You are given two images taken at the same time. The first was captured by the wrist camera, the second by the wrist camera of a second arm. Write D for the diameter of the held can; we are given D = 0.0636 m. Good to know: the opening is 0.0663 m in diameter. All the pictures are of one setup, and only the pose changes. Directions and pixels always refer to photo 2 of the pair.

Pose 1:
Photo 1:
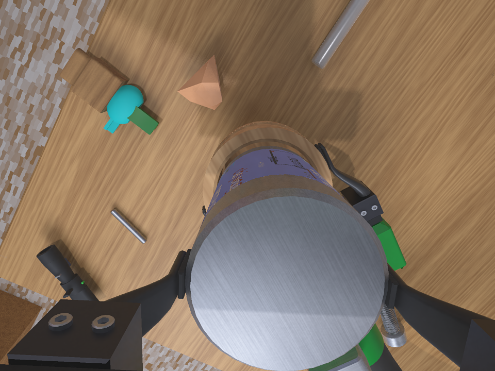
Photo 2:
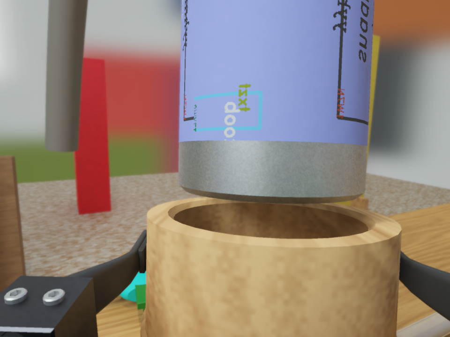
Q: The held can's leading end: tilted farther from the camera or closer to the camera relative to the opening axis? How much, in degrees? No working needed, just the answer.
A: 0.0 deg
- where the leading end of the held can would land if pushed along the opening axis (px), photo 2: (266, 211)
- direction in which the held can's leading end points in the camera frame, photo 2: [-0.03, 1.00, 0.04]
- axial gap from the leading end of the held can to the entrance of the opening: 7.8 mm

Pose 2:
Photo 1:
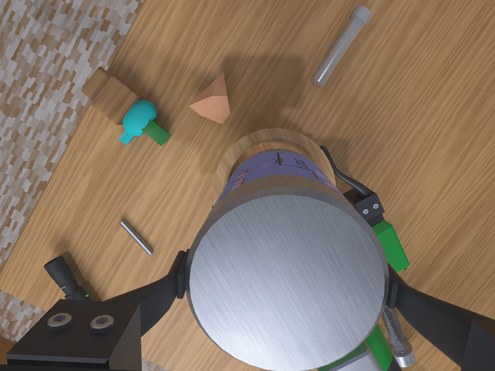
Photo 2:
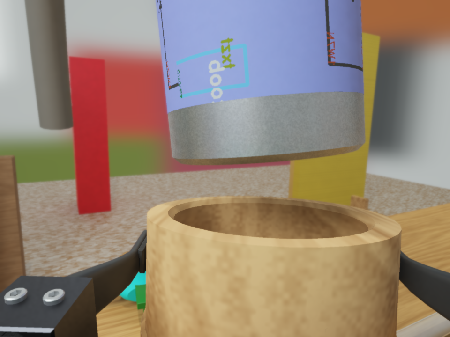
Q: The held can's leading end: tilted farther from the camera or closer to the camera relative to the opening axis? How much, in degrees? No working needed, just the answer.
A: farther, 4.7 deg
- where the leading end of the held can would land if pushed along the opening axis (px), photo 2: (263, 213)
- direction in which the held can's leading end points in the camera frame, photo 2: [0.09, 0.99, 0.11]
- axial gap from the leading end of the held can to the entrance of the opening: 20.8 mm

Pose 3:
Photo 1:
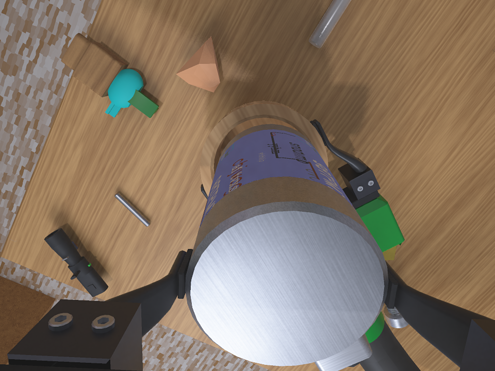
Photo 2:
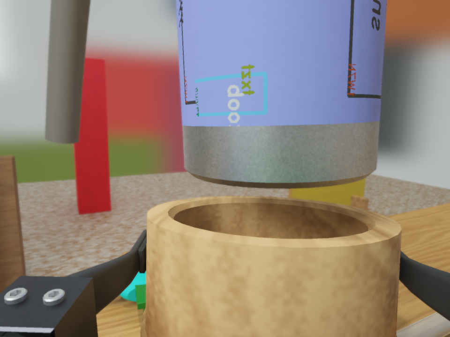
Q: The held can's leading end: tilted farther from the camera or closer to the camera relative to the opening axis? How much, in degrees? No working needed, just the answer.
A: farther, 7.7 deg
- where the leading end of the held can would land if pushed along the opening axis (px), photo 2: (274, 213)
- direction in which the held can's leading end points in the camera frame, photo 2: [0.03, 0.98, 0.17]
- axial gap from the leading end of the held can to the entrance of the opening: 15.8 mm

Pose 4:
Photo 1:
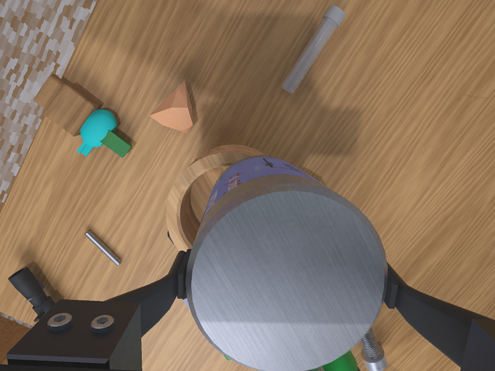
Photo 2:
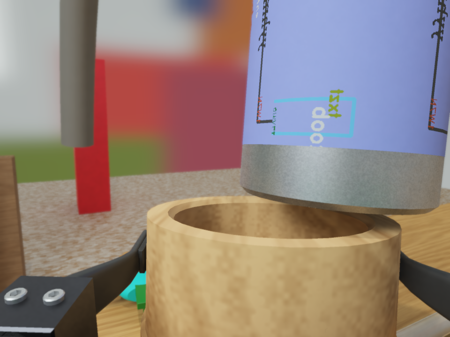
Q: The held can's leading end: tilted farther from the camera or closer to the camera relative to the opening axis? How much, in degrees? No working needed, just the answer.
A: 0.0 deg
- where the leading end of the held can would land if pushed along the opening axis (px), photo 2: (328, 214)
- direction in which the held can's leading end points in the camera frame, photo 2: [-0.07, 1.00, 0.06]
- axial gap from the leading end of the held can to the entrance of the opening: 6.4 mm

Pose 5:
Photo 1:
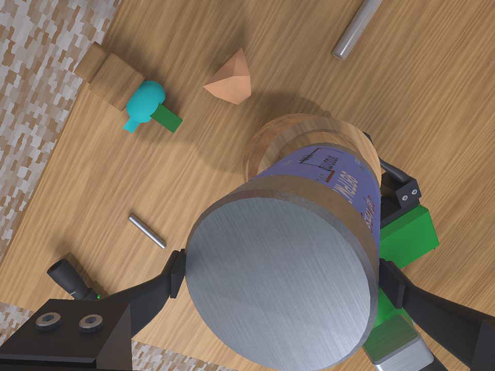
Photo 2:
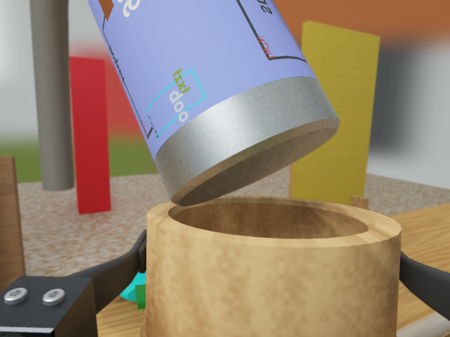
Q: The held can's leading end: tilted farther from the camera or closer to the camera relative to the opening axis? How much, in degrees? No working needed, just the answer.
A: closer, 11.2 deg
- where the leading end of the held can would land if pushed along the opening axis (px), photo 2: (256, 212)
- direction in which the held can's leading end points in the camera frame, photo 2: [0.41, 0.89, -0.19]
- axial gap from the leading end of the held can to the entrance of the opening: 14.8 mm
